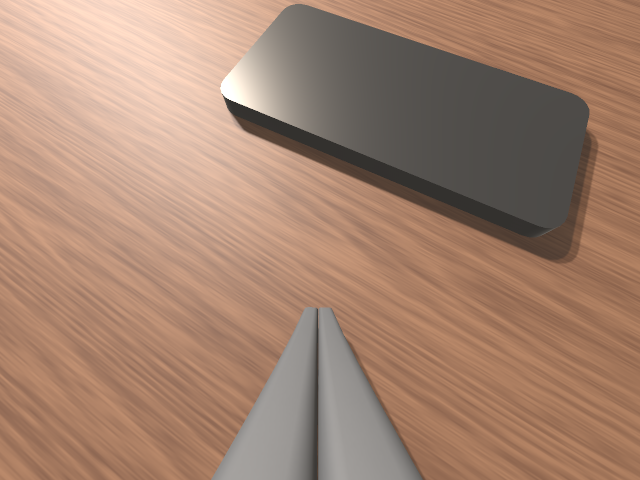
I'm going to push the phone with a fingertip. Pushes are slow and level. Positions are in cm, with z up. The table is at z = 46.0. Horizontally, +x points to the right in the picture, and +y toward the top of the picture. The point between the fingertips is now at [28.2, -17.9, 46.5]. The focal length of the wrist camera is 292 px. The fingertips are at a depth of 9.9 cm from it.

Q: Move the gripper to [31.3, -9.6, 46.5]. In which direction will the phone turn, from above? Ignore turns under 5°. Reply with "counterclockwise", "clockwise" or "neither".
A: neither

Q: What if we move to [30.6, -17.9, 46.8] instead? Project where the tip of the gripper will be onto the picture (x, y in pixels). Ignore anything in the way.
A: [393, 313]
